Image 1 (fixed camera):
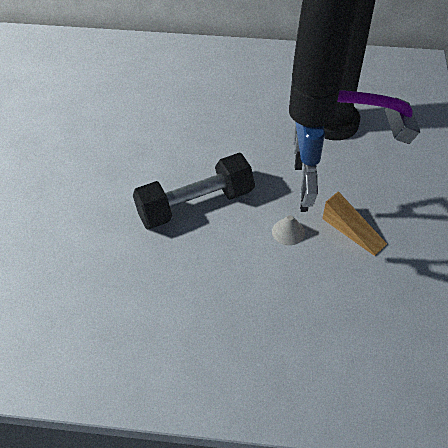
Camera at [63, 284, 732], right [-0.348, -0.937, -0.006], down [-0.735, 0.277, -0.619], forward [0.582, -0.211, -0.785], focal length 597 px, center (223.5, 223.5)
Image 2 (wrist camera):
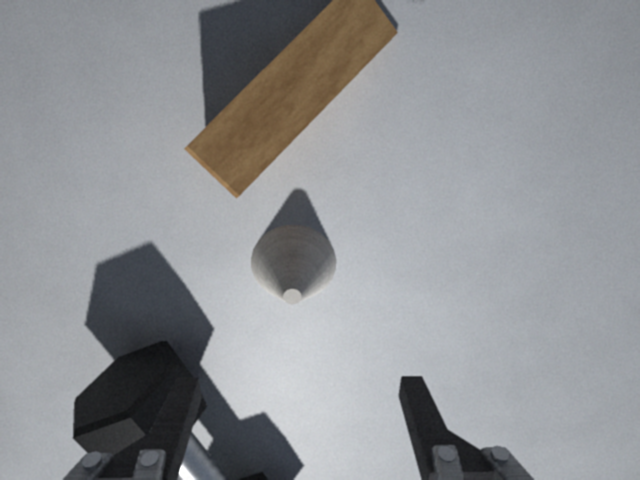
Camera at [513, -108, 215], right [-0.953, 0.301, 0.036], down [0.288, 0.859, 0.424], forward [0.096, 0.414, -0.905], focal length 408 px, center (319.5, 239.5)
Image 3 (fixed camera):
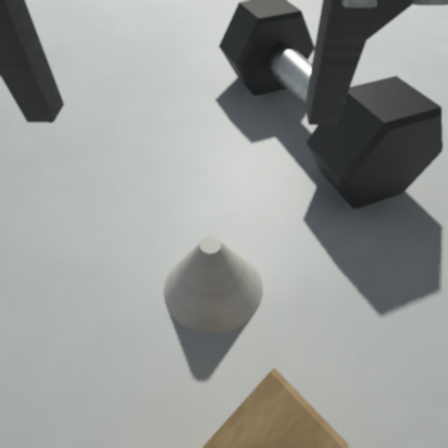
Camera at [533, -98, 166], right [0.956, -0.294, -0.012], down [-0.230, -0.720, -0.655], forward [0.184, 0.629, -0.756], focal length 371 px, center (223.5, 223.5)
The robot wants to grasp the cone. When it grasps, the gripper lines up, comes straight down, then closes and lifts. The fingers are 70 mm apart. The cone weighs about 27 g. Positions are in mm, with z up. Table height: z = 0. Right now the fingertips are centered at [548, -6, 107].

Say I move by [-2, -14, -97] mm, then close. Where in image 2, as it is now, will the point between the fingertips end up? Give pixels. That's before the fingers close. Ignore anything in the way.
[297, 237]

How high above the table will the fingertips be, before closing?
10 mm

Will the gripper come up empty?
Yes
